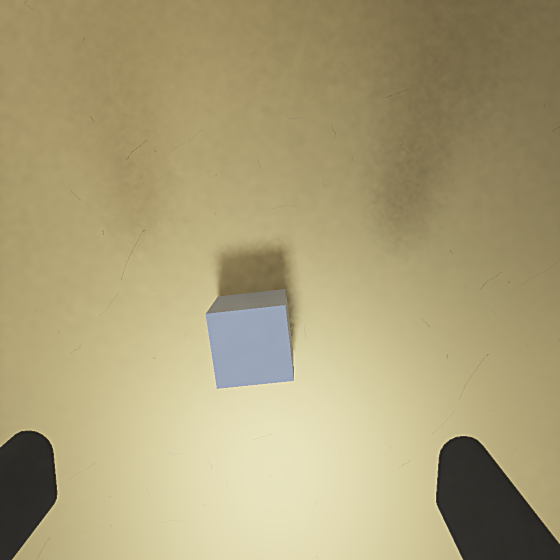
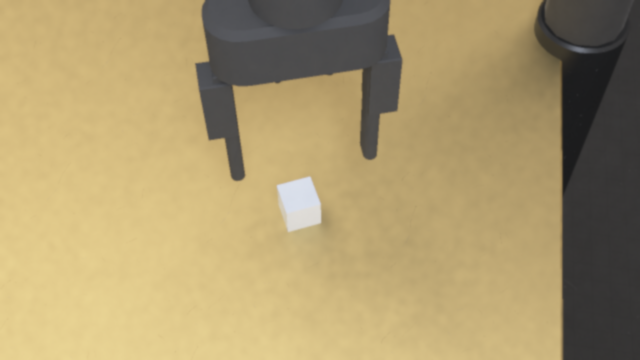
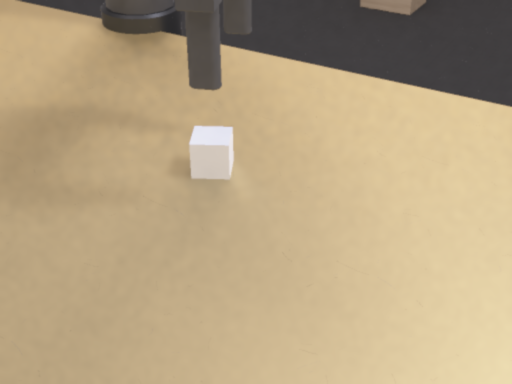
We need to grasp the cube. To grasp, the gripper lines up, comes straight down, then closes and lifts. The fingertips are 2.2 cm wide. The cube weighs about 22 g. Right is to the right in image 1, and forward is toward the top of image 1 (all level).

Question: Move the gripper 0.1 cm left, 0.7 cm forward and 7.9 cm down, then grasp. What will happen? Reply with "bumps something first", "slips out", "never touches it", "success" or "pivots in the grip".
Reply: success

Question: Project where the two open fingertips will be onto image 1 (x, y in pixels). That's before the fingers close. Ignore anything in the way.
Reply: (148, 340) and (372, 342)

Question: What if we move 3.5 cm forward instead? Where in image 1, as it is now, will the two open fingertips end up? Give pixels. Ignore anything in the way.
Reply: (44, 329) and (445, 332)

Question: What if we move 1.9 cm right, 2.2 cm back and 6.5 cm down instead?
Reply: (193, 422) and (429, 425)

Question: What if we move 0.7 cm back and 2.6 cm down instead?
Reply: (102, 438) and (406, 442)

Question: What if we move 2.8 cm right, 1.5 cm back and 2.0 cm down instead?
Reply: (192, 477) and (510, 481)

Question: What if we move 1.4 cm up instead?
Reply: (24, 508) and (457, 515)

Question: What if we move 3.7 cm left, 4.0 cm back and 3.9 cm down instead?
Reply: (17, 508) and (282, 512)
